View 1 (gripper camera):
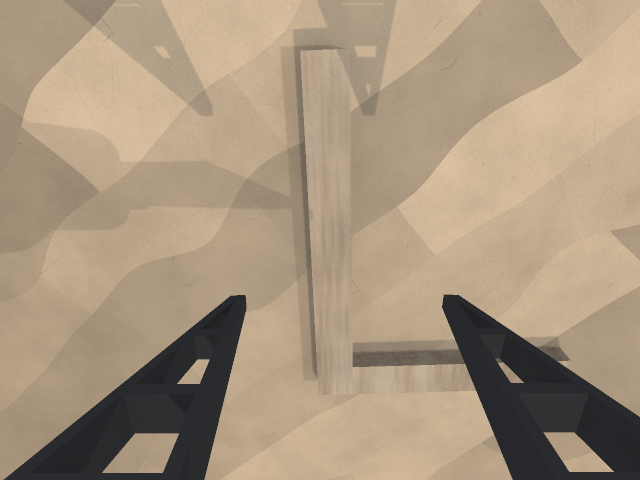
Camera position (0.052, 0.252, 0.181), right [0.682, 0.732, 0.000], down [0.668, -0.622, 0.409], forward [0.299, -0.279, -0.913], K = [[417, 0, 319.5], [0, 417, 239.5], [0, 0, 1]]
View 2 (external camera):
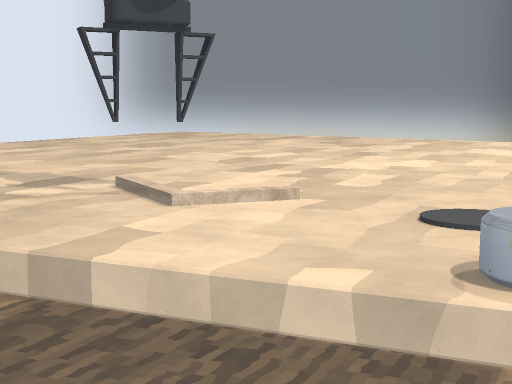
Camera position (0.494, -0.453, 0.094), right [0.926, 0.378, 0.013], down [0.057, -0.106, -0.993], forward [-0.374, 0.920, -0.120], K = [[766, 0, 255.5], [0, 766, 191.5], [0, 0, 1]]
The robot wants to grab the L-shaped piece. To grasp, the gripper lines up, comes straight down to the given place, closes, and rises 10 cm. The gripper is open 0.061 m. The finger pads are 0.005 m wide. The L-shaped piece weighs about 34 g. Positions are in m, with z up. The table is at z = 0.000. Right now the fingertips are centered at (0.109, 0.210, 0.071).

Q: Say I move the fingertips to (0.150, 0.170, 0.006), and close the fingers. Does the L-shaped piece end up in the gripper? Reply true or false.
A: true

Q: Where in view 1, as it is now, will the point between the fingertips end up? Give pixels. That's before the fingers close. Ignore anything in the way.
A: (331, 328)

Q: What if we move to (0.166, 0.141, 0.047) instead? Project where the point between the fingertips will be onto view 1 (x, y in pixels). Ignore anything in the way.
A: (310, 439)

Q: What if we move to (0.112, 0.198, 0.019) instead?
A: (322, 257)

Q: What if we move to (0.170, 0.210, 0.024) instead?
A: (427, 328)

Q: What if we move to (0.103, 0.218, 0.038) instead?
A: (346, 229)

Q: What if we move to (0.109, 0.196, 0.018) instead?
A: (314, 253)

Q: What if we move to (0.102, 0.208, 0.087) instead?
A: (323, 322)

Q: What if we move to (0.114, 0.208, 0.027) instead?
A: (343, 253)
